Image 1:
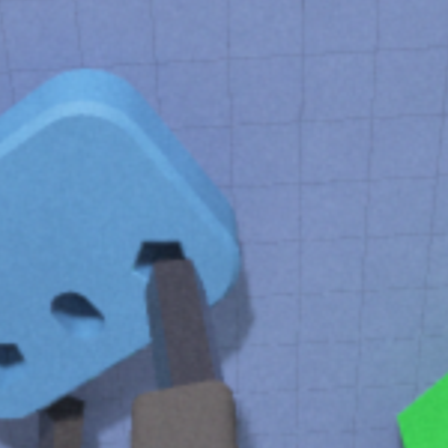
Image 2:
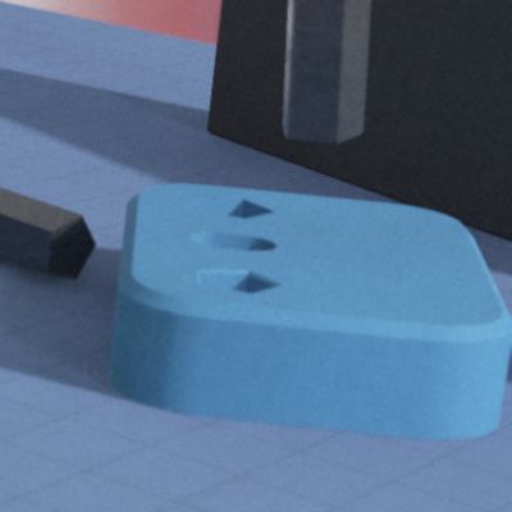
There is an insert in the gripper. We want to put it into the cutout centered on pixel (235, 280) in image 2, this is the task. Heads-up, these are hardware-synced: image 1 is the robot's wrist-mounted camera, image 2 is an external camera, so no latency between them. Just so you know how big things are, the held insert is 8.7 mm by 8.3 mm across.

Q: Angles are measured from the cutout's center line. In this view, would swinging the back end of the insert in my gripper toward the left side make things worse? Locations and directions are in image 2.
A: Yes

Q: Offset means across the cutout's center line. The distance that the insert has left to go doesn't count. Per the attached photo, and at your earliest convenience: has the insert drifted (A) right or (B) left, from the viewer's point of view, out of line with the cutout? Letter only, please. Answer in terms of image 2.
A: A

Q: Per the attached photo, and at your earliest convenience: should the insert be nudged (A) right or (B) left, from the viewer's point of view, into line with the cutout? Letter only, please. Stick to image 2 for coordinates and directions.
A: B

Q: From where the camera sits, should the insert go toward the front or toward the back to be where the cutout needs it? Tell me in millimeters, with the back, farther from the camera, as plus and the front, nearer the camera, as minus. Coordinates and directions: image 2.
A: +6.8 mm

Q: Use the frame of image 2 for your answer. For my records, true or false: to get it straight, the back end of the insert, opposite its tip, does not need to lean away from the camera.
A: False

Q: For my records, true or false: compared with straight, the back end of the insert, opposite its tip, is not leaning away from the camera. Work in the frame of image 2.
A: True

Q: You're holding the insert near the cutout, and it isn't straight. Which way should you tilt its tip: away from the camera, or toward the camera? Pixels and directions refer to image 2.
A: toward
